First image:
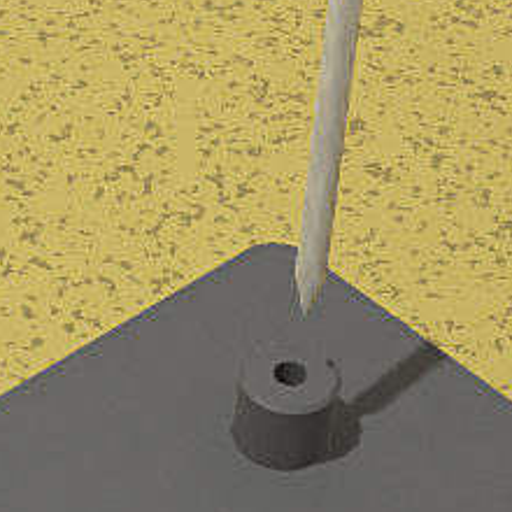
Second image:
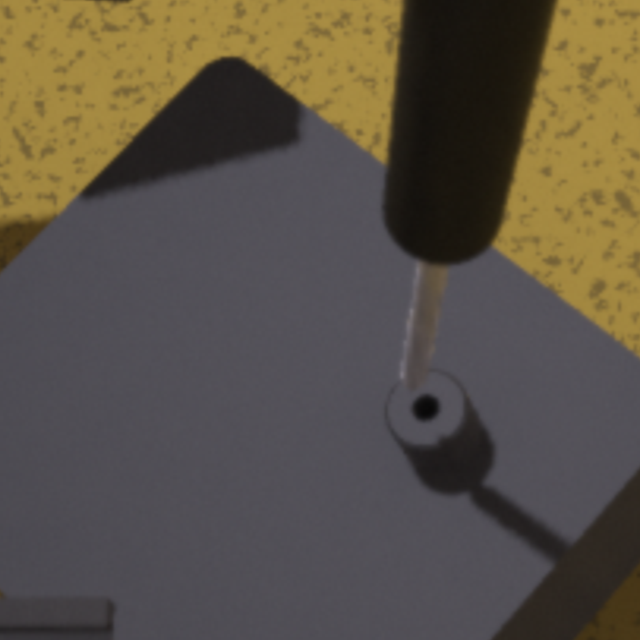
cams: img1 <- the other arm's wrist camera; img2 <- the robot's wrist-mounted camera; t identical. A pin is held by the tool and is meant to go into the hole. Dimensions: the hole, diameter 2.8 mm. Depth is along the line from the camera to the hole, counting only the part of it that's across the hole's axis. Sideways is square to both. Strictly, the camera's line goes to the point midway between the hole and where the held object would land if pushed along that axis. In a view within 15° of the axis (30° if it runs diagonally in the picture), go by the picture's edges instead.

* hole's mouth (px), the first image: (290, 373)
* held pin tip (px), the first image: (305, 316)
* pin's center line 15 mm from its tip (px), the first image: (327, 141)
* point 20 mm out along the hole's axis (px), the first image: (316, 185)
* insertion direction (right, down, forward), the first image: [-0.01, 0.71, 0.71]
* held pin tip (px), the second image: (411, 389)
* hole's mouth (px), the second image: (425, 408)
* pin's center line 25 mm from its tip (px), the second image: (430, 279)
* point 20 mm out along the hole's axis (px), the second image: (379, 329)
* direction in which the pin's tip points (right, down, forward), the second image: [-0.10, 0.36, 0.93]
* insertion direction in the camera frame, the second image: [0.16, 0.36, 0.92]
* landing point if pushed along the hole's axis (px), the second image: (425, 413)
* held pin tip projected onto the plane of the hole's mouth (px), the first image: (297, 374)

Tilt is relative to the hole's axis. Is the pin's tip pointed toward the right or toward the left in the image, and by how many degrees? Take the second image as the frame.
Toward the left, 13°

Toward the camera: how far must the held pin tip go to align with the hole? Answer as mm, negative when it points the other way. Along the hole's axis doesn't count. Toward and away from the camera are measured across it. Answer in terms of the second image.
-0.5
